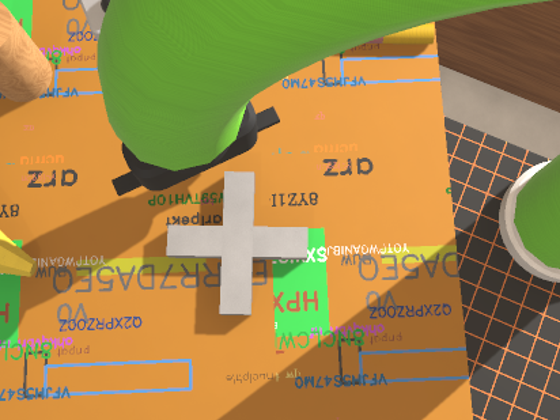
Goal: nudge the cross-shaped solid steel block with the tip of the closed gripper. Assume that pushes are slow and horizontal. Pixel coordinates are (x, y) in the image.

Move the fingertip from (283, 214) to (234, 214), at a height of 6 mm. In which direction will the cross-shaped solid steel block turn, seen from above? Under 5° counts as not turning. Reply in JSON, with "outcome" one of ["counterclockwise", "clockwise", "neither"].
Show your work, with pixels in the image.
In the image, it goes mostly left.
The center of mass is at (237, 242).
The push's line passes above the center of mass.
Pushing left, above the center of mass, turns it counterclockwise.
Answer: {"outcome": "counterclockwise"}
